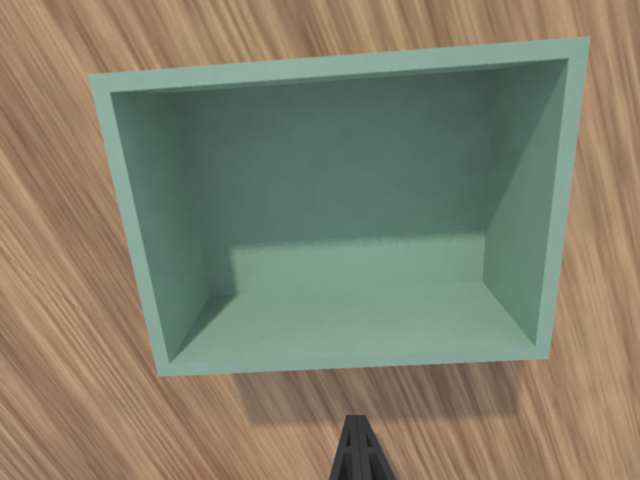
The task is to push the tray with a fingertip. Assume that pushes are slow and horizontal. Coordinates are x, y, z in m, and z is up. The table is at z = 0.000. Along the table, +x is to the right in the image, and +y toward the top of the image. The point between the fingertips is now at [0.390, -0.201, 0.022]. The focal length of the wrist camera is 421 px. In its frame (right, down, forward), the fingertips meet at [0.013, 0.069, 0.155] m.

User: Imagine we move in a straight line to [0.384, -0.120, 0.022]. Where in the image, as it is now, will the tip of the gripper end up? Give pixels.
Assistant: [342, 213]

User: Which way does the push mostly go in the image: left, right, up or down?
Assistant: up

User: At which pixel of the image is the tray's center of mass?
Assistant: [339, 203]

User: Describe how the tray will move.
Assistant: It slides along with almost no turn.
